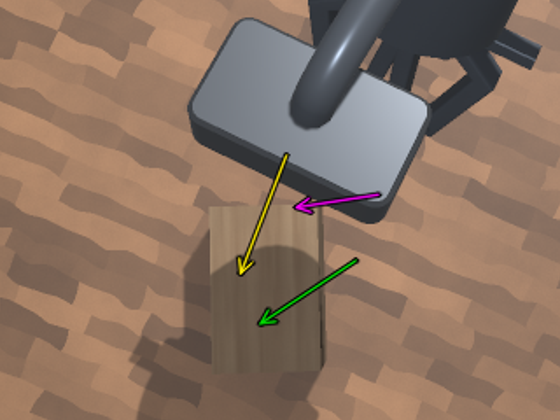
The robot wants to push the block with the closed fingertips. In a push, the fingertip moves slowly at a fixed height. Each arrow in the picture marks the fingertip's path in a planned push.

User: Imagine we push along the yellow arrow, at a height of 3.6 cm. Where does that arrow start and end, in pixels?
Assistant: From (286, 154) to (240, 273)

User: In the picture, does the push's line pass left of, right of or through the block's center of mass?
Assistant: Left of it

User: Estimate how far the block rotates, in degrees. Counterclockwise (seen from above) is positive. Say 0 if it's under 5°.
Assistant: 12
